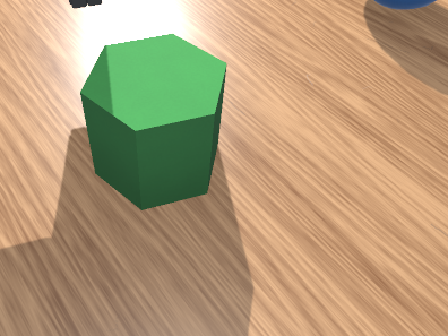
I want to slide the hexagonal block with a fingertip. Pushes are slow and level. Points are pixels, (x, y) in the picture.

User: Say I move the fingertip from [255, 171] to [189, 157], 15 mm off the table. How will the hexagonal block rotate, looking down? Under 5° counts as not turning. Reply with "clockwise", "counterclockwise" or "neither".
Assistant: clockwise
